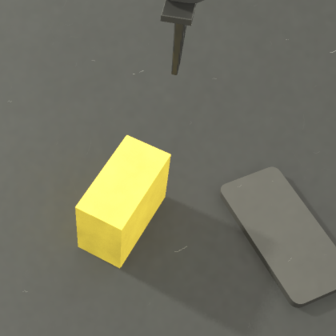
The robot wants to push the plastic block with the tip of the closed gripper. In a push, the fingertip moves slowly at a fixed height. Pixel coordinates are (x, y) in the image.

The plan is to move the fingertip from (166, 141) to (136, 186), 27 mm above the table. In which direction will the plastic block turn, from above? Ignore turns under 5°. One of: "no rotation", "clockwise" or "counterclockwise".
no rotation
